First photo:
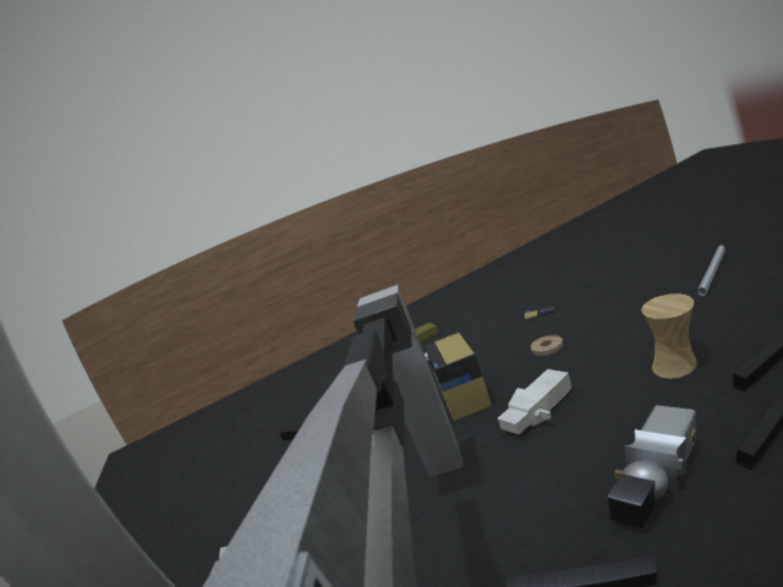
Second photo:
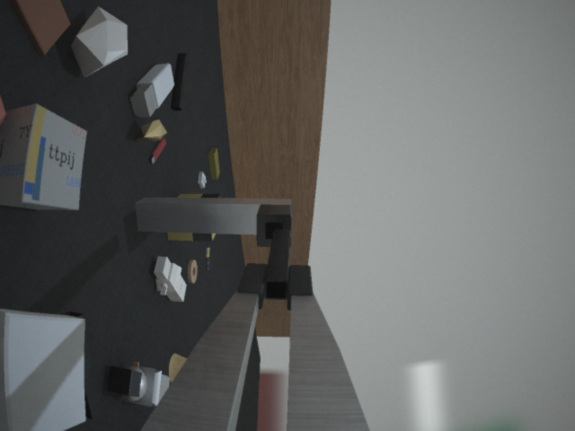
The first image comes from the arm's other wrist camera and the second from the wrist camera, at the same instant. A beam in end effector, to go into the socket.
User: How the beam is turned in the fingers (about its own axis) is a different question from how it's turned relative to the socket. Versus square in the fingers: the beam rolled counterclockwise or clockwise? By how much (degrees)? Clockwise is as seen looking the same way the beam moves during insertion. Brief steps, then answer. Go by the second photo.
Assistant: Across its tip, its midline runs from [273, 236] to [290, 237]
Square in the fingers, that would run from [273, 236] to [290, 237]
So it's rolled about 0°
Final answer: 0°
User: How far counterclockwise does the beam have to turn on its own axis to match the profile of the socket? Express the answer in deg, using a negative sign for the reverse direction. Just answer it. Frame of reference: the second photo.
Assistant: +1
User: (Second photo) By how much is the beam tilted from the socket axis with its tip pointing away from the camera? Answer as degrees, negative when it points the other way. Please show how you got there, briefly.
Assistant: If it were straight, the beam would be seen about 20° from end-on
It's seen about 22° from end-on
Its rear end leans 22 - 20 = 2° farther from the camera, so its tip points closer to the camera
Final answer: -2
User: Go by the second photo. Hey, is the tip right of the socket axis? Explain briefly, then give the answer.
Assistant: Tip at [282, 236], socket at [274, 230]
Gap along the axis ≈ 9.8 mm
Pushed straight in, it lands at [282, 231]
Its miss has a component of 8.3 px right
Scale that way ≈ 1.58 px/mm
Offset = 8.3 / 1.58 = 5.3 mm
Final answer: yes
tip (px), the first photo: [378, 330]
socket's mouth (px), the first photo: [382, 334]
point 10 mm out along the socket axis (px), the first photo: [381, 341]
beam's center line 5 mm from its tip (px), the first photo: [377, 334]
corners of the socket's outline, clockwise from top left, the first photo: [367, 327], [389, 319], [398, 340], [375, 348]
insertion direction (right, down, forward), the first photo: [0.03, -0.25, 0.97]
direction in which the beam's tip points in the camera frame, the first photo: [-0.01, -0.26, 0.97]
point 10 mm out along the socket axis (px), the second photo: [273, 236]
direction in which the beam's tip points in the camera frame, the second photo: [0.03, -0.31, 0.95]
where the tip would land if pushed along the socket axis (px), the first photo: [379, 324]
